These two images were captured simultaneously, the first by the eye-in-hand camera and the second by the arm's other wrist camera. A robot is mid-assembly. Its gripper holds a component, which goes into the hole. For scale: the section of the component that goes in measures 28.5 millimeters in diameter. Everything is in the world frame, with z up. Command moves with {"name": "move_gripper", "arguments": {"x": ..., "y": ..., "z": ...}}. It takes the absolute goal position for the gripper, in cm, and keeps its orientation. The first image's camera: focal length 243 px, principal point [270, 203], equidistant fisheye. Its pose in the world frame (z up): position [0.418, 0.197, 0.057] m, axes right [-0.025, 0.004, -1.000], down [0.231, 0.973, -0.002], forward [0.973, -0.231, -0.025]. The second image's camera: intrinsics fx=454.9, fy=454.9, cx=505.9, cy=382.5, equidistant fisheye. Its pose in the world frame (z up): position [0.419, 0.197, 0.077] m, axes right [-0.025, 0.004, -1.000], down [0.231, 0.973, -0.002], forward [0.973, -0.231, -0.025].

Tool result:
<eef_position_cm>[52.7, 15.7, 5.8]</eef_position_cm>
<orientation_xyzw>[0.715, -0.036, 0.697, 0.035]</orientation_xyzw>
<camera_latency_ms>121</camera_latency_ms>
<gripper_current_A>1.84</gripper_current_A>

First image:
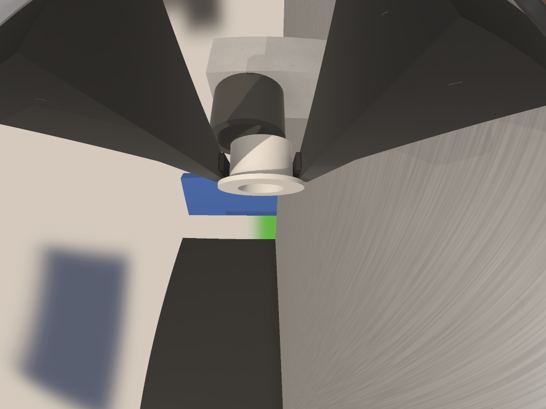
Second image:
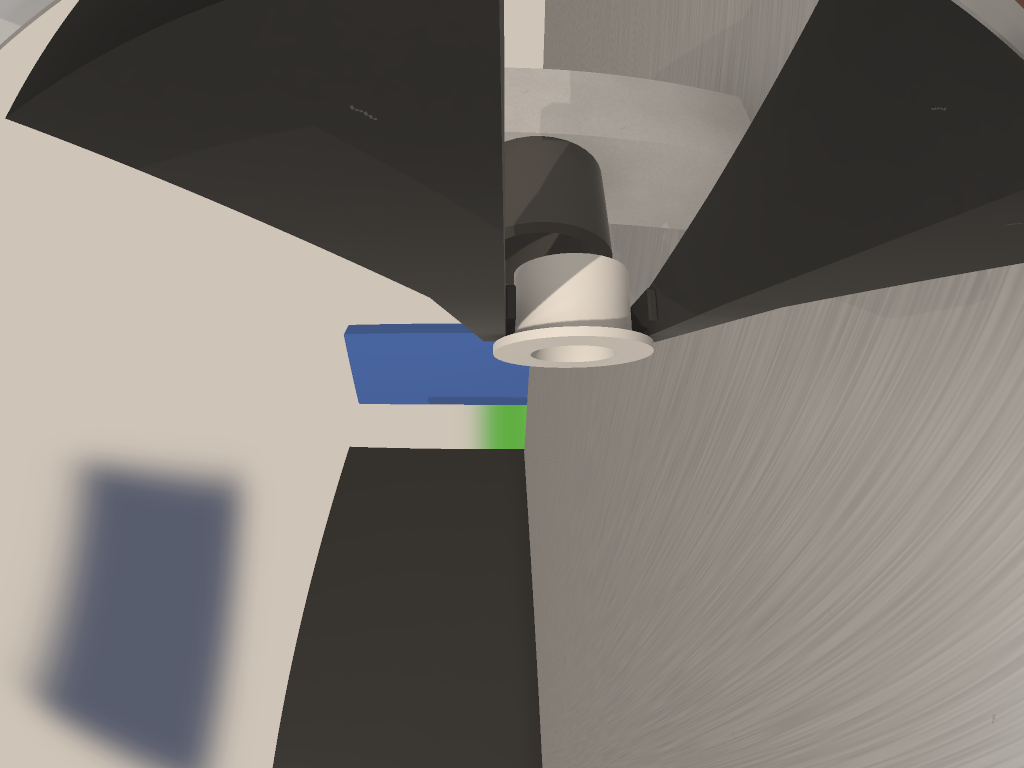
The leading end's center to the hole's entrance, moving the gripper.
{"name": "move_gripper", "arguments": {"x": 53.1, "y": 15.2, "z": 6.5}}
